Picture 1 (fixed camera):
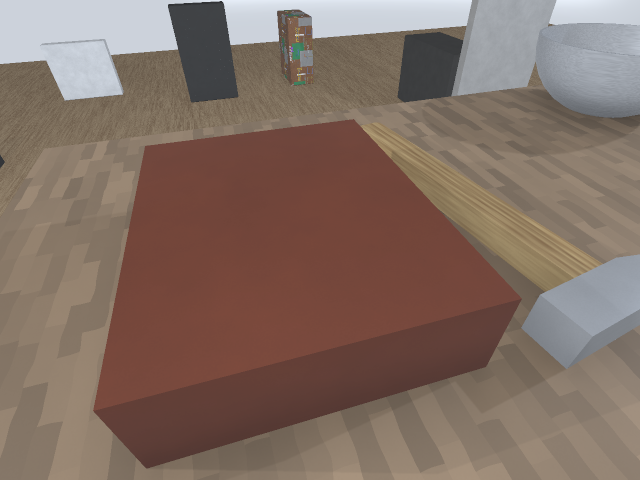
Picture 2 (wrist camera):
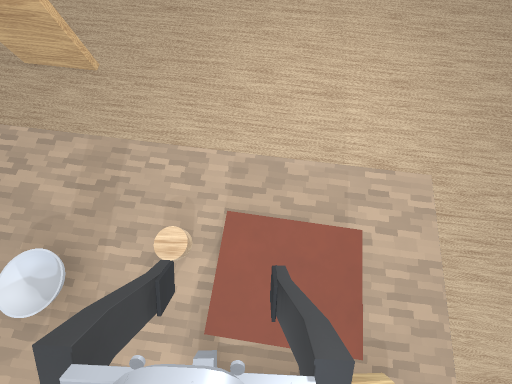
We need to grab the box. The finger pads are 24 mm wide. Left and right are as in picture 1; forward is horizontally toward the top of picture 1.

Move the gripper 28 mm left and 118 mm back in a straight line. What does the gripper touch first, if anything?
Nothing
